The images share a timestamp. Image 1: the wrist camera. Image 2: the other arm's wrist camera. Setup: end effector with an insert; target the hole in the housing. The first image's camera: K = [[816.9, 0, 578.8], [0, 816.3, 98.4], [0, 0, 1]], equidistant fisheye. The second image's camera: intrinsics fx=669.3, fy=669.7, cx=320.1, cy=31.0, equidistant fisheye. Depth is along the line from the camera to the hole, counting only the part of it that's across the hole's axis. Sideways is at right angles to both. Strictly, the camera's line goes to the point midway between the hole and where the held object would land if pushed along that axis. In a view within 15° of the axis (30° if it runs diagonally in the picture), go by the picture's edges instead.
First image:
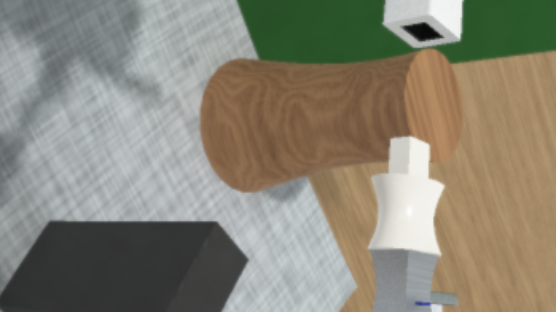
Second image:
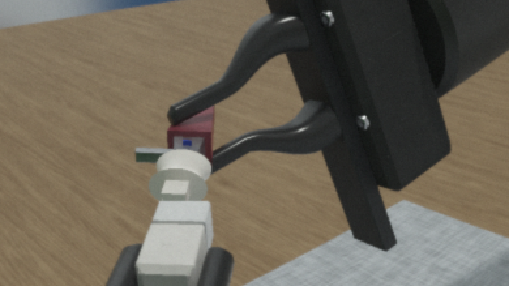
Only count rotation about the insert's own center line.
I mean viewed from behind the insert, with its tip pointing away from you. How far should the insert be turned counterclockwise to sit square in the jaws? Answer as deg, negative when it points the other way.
-21
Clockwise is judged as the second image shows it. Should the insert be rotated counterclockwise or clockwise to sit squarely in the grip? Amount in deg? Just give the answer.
21 degrees counterclockwise
